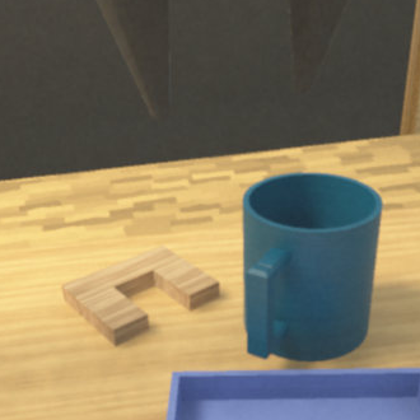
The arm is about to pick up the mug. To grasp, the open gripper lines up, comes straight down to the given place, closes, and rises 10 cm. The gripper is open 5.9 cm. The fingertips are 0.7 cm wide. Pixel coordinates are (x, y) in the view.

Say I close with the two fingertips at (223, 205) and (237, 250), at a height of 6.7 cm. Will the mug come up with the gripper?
No
